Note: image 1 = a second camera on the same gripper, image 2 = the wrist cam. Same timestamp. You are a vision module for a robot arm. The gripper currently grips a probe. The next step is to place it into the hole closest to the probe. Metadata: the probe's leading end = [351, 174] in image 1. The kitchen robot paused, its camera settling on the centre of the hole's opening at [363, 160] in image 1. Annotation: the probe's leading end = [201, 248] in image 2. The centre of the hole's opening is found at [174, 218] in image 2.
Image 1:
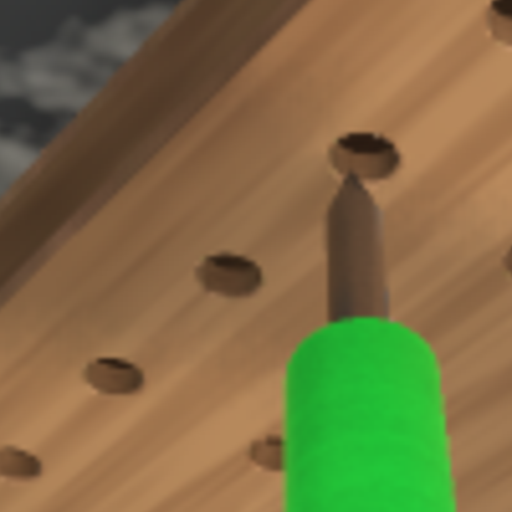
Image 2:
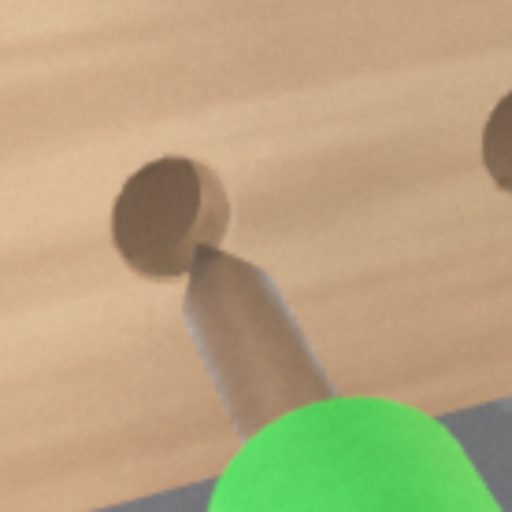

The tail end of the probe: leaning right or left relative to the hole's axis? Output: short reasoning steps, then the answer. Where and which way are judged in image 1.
Tip at [351, 174]
30 mm back along its center line: [360, 351]
If it were straight, that would be at [335, 404]
The difference has a component of 21.9 px right
At about 11.09 px/mm, that's 21.9 / 11.09 = 2.0 mm
Its tail end leans asin(2.0 / 30) = 4° that way, so its tip points left
Answer: right

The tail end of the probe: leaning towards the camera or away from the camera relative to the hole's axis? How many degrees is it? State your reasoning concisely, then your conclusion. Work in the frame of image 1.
If it were straight, the probe would be seen about 45° from end-on
It's seen about 32° from end-on
Its tail end leans 45 - 32 = 13° towards the camera, so its tip points away from the camera
Answer: towards, 13°
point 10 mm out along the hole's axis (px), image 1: [359, 228]
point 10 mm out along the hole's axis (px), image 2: [246, 264]
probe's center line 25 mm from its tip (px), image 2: [300, 437]
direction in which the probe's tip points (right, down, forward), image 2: [-0.36, -0.51, 0.78]
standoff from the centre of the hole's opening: 2.7 mm
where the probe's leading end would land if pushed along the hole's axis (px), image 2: [183, 236]
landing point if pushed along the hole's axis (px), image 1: [352, 156]
